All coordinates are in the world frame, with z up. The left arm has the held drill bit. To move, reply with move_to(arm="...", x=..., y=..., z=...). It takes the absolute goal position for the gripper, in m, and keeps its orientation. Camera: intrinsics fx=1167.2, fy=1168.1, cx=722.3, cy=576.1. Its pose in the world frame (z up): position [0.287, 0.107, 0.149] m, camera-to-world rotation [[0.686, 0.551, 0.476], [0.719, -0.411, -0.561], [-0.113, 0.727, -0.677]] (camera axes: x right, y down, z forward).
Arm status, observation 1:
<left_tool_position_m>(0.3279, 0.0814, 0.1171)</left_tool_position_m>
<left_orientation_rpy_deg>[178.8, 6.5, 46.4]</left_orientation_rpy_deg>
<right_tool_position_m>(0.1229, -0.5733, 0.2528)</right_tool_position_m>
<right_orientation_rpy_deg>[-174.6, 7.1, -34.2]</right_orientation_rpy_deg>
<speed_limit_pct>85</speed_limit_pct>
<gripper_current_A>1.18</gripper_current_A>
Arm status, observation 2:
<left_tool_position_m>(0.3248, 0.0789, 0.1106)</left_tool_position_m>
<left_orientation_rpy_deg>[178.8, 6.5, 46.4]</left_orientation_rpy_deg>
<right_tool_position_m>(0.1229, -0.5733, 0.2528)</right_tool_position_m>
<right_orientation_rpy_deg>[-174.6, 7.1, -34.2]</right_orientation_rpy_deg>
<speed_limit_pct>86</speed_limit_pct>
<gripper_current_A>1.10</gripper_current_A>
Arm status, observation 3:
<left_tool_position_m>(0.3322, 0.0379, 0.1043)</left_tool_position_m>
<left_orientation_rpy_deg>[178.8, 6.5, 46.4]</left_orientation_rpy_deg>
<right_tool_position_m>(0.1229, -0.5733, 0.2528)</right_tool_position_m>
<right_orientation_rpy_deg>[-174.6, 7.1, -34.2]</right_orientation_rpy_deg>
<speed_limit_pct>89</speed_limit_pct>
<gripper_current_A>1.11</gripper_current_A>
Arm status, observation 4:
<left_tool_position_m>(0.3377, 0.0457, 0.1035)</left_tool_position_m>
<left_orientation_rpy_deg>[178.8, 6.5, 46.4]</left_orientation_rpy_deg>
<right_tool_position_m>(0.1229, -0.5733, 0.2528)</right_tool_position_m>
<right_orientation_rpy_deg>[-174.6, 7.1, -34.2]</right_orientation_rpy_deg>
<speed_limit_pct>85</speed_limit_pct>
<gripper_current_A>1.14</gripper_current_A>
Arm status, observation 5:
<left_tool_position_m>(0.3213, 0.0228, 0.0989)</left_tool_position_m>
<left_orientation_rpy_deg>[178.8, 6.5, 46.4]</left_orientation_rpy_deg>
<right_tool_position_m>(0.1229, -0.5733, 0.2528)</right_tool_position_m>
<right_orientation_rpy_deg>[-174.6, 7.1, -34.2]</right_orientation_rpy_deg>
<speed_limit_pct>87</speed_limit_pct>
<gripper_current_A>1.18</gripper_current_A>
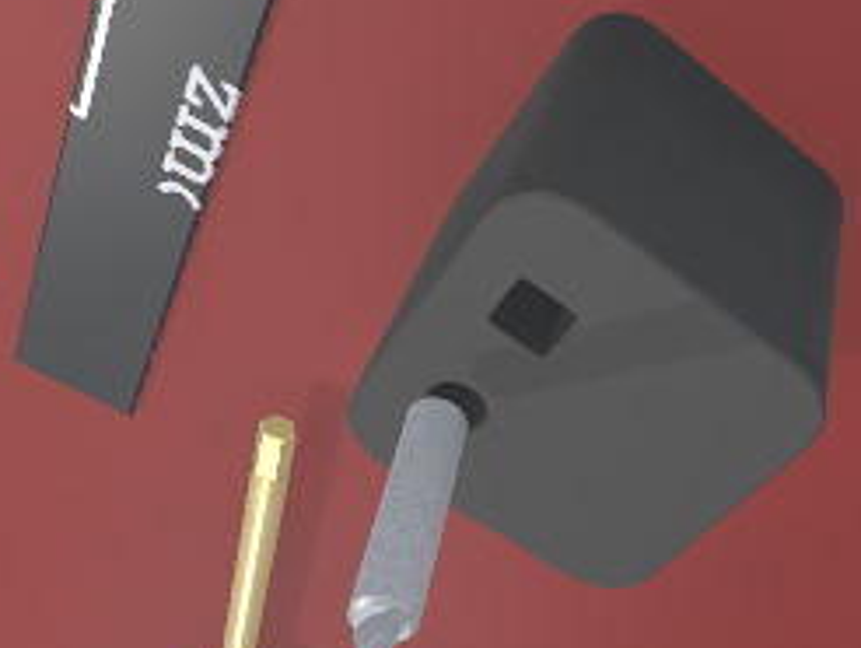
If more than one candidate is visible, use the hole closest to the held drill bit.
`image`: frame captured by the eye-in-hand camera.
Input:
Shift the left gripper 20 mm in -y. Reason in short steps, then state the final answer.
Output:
Now at (0.3213, 0.0228, 0.0989)
Move by (0.0000, -0.0200, 0.0000)
x: 0.3213 + 0.0000 = 0.3213
y: 0.0228 - 0.0200 = 0.0028
z: 0.0989 + 0.0000 = 0.0989
So: move_to(arm="left", x=0.3213, y=0.0028, z=0.0989)
